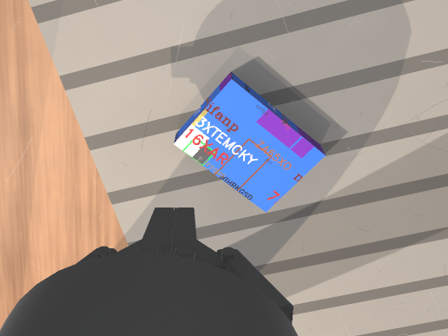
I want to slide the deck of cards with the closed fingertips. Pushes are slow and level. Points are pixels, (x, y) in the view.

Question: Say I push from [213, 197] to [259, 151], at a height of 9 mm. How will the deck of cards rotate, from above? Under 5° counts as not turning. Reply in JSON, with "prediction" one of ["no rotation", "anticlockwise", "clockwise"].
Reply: {"prediction": "anticlockwise"}
